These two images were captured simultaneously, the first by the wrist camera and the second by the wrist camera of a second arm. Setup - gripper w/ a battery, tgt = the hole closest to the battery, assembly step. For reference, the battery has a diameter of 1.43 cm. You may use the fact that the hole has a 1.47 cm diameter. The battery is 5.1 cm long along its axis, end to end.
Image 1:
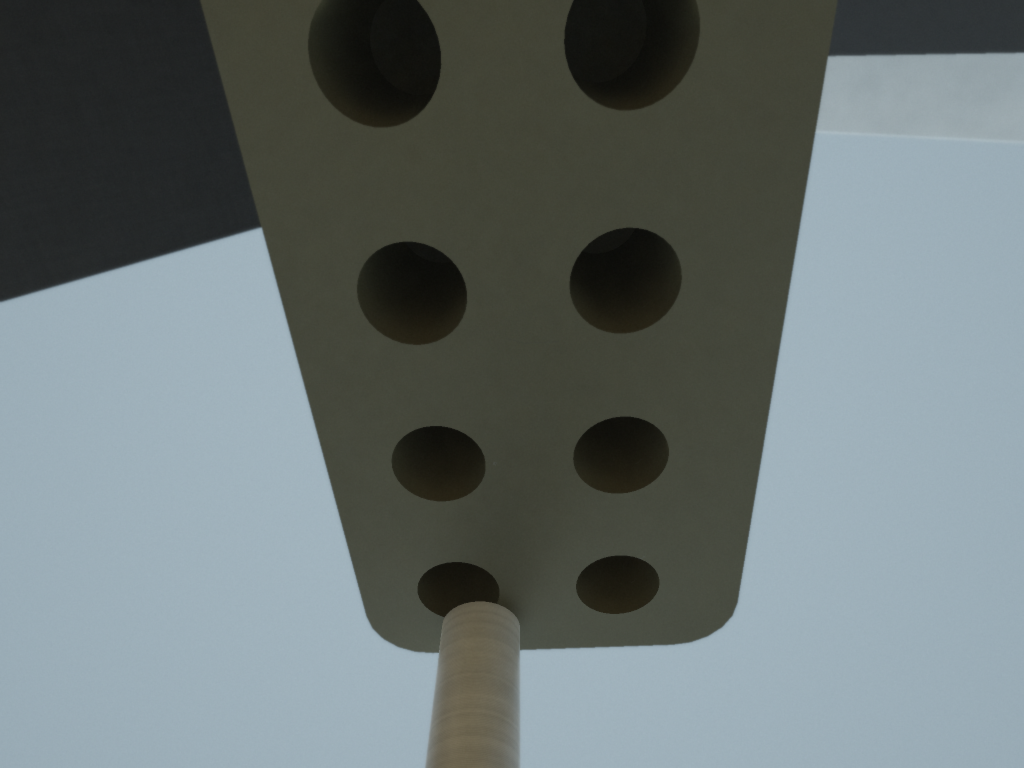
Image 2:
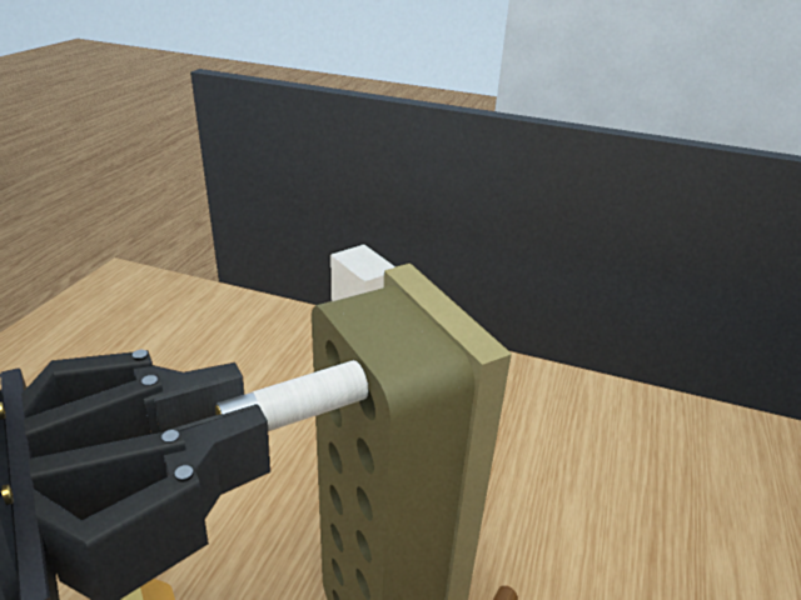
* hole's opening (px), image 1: (458, 591)
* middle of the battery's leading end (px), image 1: (481, 626)
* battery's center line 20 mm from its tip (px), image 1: (475, 731)
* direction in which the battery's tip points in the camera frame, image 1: [0.01, -0.52, 0.86]
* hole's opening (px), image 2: (366, 401)
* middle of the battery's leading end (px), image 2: (359, 379)
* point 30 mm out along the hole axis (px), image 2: (288, 428)
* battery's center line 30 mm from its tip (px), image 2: (280, 405)
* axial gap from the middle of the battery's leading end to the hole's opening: 1 mm
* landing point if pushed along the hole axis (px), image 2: (362, 378)
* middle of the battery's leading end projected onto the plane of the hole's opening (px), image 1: (481, 621)
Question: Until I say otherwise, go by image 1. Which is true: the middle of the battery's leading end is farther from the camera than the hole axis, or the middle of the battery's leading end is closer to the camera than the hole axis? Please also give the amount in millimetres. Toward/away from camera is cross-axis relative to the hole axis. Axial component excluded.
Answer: farther, 8 mm
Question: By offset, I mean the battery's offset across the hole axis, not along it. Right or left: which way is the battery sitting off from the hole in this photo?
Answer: right
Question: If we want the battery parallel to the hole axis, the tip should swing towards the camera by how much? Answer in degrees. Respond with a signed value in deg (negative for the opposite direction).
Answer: 0
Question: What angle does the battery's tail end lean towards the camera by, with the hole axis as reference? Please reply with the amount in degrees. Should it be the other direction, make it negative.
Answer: 0
